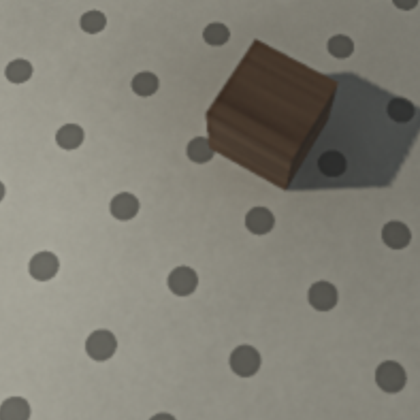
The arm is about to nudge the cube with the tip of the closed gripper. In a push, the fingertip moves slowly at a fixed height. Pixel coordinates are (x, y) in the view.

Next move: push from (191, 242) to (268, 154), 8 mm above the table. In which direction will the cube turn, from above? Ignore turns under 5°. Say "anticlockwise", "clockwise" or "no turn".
anticlockwise
